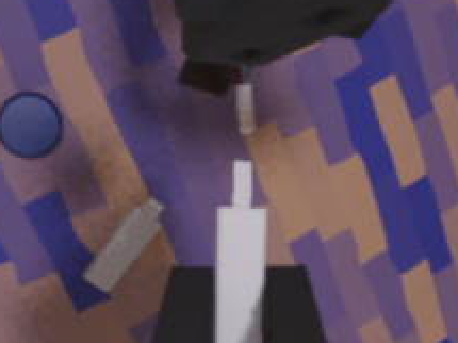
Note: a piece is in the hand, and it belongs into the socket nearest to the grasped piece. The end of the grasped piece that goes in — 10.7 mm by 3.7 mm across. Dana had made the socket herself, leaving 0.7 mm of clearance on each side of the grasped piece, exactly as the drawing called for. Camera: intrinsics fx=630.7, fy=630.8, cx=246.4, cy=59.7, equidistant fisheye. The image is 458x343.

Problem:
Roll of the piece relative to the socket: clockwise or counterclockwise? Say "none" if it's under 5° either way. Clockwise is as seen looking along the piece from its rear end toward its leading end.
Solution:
counterclockwise
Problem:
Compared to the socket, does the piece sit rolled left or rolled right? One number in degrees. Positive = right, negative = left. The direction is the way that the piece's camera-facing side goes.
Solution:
-25
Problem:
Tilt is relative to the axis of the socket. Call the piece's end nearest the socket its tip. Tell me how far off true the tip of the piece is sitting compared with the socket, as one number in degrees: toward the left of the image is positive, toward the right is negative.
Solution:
-2°
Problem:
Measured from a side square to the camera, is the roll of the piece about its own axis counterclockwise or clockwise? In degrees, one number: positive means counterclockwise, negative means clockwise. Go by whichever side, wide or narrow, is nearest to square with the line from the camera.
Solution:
0
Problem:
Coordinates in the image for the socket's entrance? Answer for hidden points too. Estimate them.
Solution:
(246, 56)
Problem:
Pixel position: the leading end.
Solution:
(243, 163)
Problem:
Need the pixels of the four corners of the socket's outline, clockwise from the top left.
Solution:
(225, 60), (248, 49), (269, 51), (245, 62)
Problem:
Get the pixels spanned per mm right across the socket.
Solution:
4.3
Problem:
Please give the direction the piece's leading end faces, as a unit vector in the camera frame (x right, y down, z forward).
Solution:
[0.03, -0.97, 0.24]
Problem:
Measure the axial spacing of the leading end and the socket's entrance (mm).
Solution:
24.7 mm
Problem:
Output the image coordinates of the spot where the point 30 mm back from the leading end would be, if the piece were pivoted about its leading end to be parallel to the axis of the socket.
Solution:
(244, 294)
